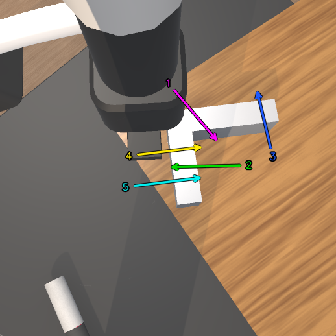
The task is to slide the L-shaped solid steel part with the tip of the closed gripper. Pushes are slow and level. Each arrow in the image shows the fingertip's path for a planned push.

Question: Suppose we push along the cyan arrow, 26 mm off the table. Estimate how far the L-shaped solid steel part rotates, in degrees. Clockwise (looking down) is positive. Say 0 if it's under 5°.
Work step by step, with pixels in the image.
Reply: The push goes from (134, 185) to (199, 177).
In the image, it goes mostly right.
The center of mass is at (205, 140).
The push's line passes below the center of mass.
Pushing right, below the center of mass, turns it counterclockwise.
Answer: -18
